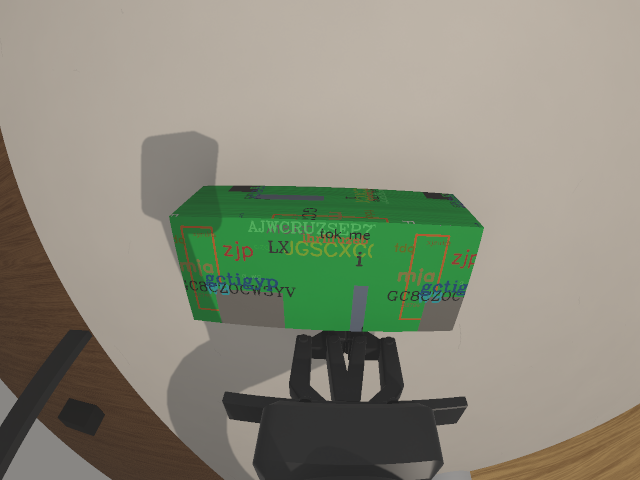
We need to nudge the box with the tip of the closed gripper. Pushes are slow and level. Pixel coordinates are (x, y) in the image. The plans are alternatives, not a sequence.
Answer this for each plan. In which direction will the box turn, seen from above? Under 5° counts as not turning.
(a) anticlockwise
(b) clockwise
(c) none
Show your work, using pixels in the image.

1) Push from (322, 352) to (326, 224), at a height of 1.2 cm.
Center of mass: (325, 257)
The line of the push goes through the center of mass.
That leaves almost no lever to turn it.
Answer: c

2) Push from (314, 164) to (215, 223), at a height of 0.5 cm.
Center of mass: (325, 257)
Looking along the push, its line passes 3.7 cm right of the center of mass.
Pushing on the right turns it counterclockwise.
Answer: a

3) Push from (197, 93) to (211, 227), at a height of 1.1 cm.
Center of mass: (325, 257)
Looking along the push, its line passes 5.7 cm right of the center of mass.
Pushing on the right turns it counterclockwise.
Answer: a

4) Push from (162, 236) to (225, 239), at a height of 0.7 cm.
Center of mass: (325, 257)
Looking along the push, its line passes 0.1 cm left of the center of mass.
That leaves almost no lever to turn it.
Answer: c

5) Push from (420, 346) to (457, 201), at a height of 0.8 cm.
Center of mass: (325, 257)
Looking along the push, its line passes 6.2 cm right of the center of mass.
Pushing on the right turns it counterclockwise.
Answer: a
